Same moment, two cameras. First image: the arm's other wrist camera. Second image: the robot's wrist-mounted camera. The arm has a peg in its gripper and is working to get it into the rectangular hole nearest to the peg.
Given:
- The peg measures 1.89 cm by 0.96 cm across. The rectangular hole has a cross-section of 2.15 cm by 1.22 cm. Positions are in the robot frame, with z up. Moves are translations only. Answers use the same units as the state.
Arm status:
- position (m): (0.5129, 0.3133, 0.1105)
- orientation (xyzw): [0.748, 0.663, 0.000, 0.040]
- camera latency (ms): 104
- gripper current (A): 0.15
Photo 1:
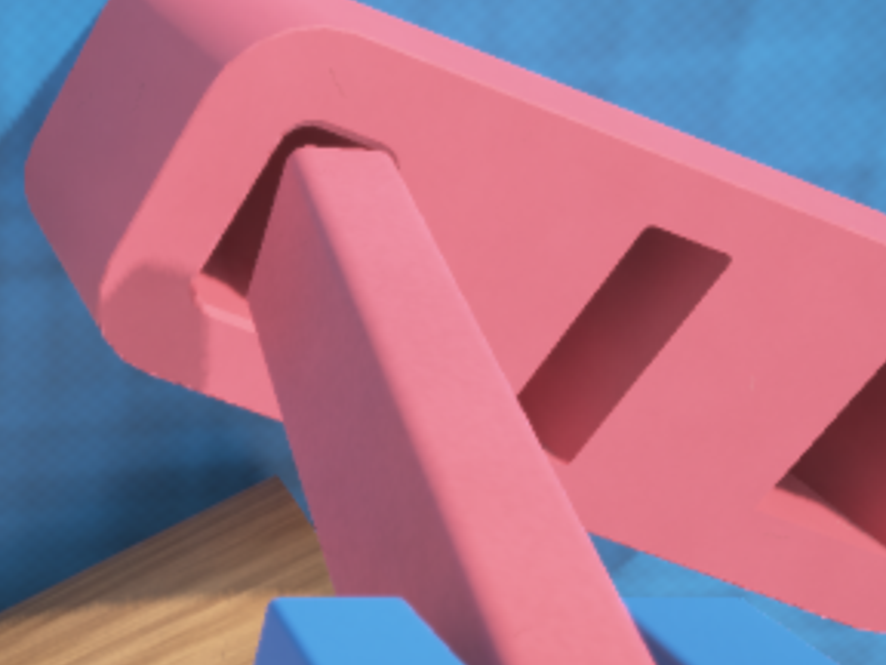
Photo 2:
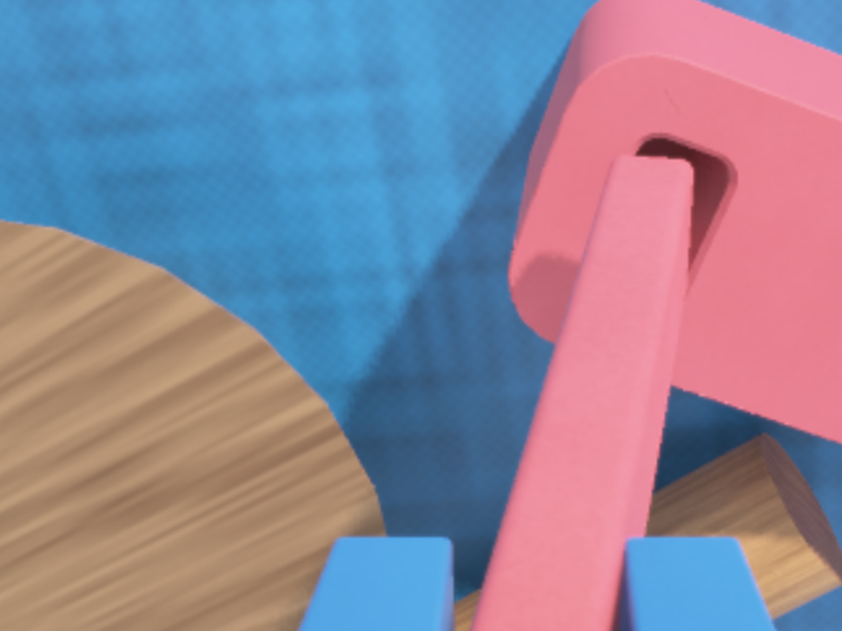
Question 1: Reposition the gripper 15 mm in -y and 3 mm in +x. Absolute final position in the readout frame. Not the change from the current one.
(0.5159, 0.2983, 0.1105)

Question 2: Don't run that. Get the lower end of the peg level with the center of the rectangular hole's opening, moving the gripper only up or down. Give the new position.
(0.5129, 0.3133, 0.1019)
